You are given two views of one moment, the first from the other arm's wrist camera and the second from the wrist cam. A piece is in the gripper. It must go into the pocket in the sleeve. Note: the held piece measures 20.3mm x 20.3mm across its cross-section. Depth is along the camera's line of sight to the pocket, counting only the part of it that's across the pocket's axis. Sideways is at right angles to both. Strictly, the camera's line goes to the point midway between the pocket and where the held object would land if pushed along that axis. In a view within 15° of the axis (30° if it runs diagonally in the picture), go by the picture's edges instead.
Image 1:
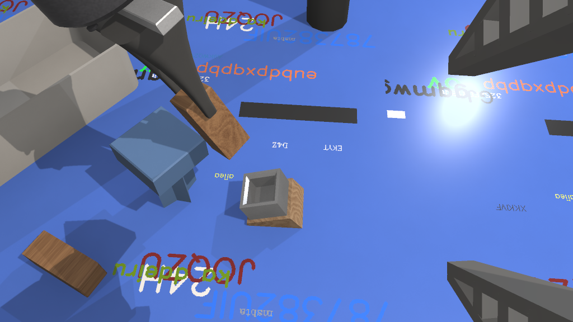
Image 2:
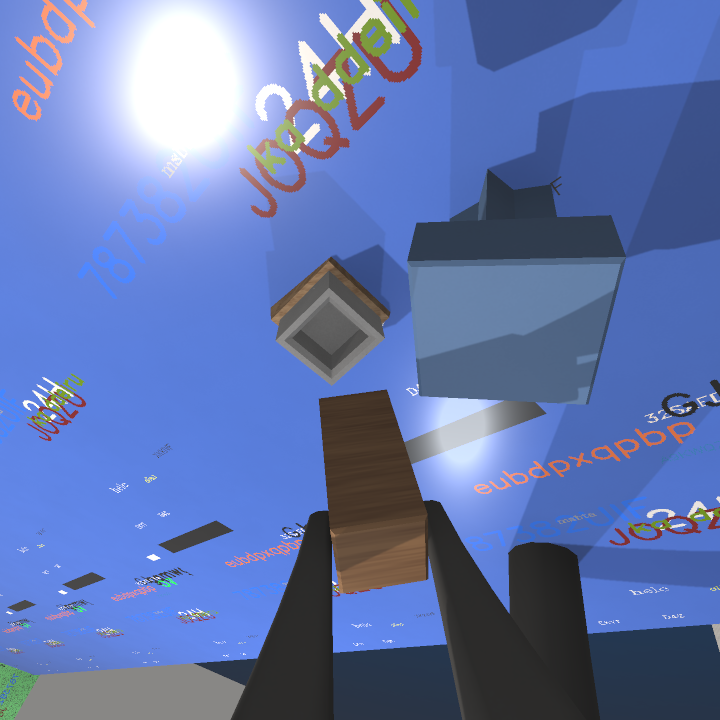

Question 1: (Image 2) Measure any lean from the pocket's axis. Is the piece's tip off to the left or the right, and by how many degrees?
The left, 4°

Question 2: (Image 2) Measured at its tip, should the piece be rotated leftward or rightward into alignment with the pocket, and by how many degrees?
Rightward, 4°

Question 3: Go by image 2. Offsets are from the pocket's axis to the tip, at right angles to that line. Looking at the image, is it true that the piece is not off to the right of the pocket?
No

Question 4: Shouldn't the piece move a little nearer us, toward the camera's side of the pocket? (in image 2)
Yes
